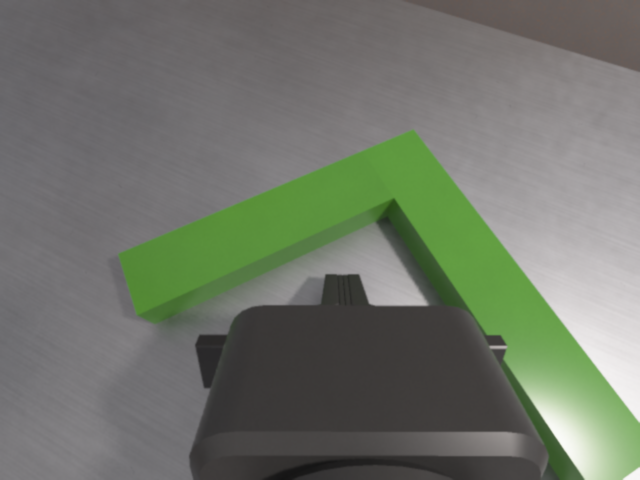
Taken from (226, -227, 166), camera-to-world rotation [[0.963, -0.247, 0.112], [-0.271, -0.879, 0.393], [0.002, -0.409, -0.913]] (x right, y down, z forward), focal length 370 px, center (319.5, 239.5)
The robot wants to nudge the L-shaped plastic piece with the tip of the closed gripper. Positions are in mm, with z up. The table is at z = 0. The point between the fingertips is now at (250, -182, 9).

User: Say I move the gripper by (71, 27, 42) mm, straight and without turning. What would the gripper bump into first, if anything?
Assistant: Nothing

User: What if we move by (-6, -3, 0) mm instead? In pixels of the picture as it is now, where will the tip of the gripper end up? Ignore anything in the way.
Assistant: (331, 292)

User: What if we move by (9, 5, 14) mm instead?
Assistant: (362, 254)

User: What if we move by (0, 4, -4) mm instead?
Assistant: (338, 276)

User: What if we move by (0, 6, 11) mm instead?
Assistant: (339, 261)
